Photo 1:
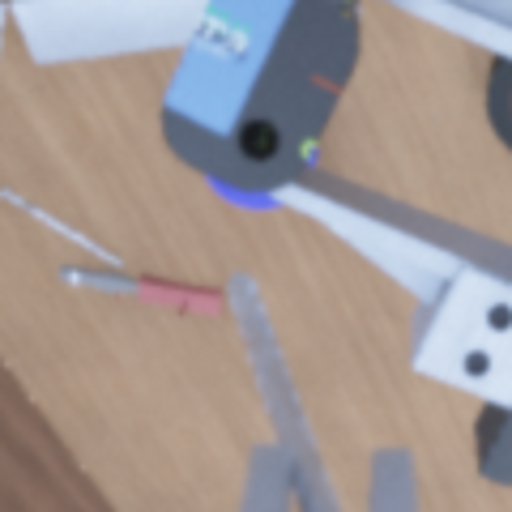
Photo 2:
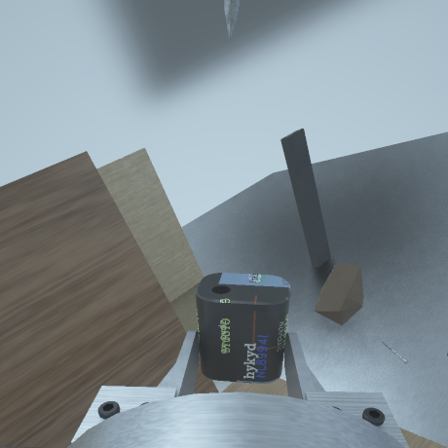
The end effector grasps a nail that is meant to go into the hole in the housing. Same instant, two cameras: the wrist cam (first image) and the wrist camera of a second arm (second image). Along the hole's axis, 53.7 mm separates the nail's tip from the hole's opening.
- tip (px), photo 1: [235, 272]
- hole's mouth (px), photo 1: [258, 140]
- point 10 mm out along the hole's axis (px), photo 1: [253, 163]
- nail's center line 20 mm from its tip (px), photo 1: [265, 354]
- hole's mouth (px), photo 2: [221, 289]
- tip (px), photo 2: [229, 38]
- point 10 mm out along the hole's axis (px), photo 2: [220, 256]
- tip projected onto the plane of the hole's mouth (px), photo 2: [230, 289]
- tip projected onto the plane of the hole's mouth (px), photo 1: [267, 120]
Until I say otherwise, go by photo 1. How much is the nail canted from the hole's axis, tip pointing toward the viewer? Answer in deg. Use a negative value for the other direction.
-3
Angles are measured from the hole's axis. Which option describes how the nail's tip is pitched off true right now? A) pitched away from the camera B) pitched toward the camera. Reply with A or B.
A
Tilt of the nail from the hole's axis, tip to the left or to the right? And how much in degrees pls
left, 11 deg
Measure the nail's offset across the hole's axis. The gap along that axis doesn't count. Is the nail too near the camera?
Yes
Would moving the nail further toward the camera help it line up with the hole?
No
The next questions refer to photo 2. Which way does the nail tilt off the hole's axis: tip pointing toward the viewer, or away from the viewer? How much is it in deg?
Can't tell exactly from this view: probably between 3 deg away and 30 deg away. I'd look again from closer, or from another side.
